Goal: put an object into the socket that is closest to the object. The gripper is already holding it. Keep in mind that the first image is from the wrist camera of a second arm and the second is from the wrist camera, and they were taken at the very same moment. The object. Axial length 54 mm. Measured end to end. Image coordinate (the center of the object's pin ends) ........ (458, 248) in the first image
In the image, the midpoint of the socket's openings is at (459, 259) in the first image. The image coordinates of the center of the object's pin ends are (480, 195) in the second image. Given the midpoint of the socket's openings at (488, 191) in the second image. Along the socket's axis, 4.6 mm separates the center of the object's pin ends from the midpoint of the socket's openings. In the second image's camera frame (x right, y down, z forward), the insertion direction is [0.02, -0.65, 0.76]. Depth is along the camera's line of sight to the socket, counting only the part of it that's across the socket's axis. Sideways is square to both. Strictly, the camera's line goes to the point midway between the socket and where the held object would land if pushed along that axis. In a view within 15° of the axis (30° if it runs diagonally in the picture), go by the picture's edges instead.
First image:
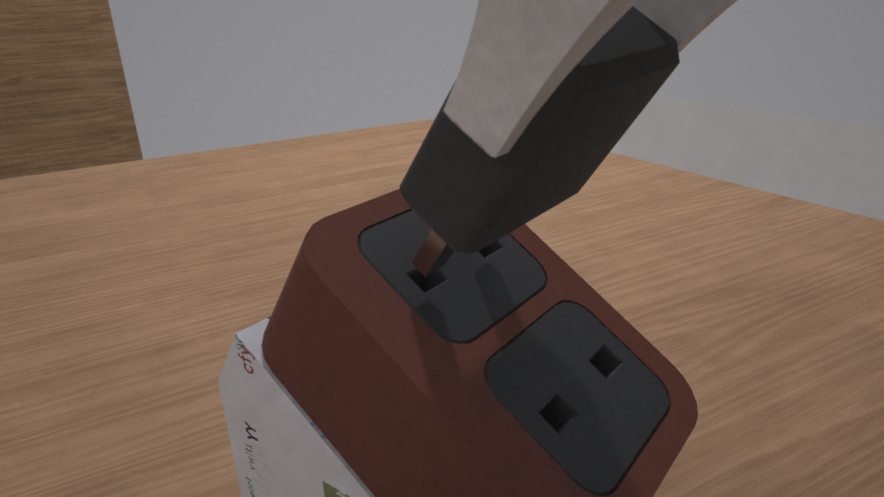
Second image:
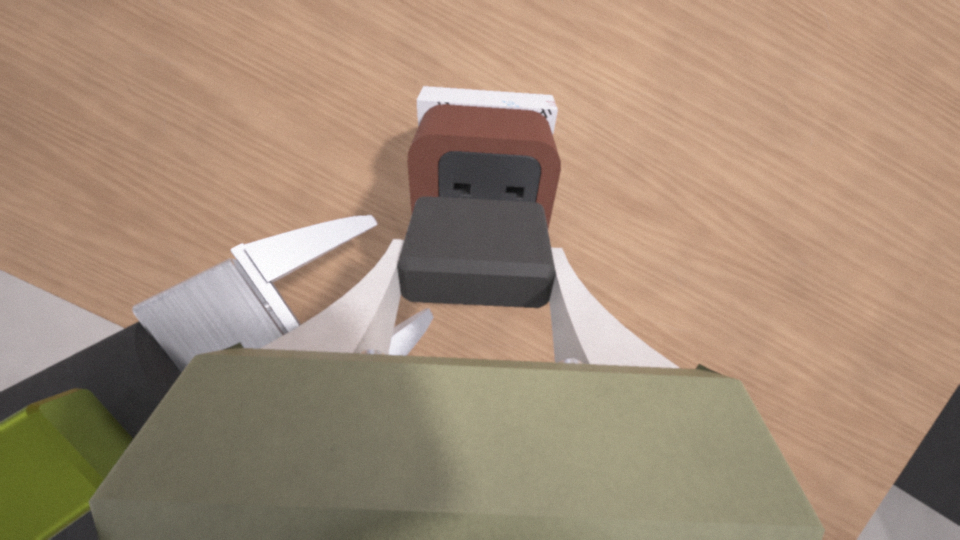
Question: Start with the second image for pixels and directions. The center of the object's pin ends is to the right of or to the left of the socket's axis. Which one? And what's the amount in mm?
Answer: Left, 3.0 mm
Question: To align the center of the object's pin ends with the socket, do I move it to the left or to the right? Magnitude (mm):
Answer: Right, 3.0 mm
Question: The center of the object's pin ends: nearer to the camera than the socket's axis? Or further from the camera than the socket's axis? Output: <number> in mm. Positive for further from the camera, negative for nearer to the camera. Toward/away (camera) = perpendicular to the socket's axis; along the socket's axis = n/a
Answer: -0.6
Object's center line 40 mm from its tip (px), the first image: (559, 98)
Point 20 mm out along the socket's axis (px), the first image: (502, 195)
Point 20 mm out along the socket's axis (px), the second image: (487, 218)
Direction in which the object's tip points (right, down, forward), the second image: [0.02, -0.65, 0.76]
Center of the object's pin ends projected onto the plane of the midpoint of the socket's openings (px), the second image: (480, 189)
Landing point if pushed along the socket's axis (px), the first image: (449, 262)
